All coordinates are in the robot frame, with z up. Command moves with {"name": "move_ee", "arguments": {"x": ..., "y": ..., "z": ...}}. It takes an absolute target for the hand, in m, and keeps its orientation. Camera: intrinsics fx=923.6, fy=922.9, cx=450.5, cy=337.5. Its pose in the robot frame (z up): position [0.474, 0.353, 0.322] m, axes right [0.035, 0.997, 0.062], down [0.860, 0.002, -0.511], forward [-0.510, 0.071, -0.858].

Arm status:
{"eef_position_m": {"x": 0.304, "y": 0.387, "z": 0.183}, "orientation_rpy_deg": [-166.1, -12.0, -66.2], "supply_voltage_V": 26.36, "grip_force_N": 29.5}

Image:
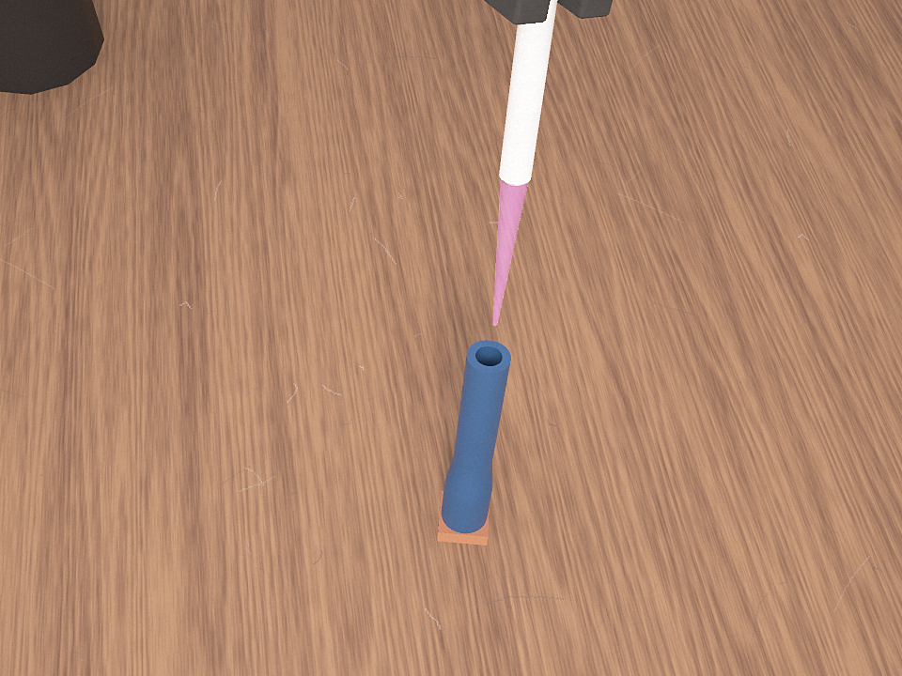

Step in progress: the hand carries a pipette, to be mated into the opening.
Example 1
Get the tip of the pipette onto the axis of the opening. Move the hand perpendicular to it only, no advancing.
{"name": "move_ee", "arguments": {"x": 0.308, "y": 0.386, "z": 0.184}}
